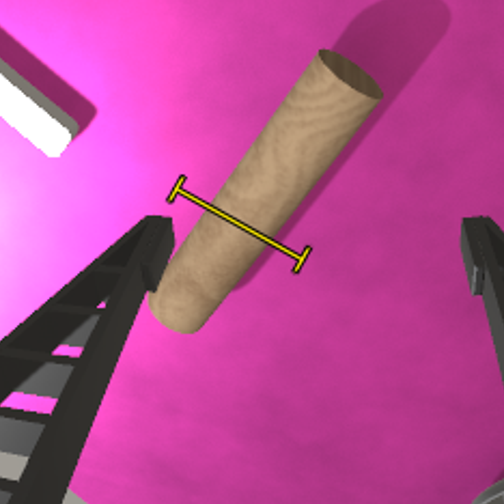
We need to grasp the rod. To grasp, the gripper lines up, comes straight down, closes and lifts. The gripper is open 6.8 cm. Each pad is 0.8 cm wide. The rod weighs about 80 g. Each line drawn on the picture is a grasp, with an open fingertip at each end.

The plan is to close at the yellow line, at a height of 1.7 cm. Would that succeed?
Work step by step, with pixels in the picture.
Open fingertips: [176, 188] and [302, 259]
Way in: clear.
The fingers overlap it by 1.6 cm from their tips.
Width at the pads: 3.2 cm
Once gripped, the pads press on it about 5° from head-on.
Weight: about 80 g
Center of mass: [253, 205], 1.3 cm horizontally from the middle of where it's gripped
The pads can hold that.
Answer: Yes
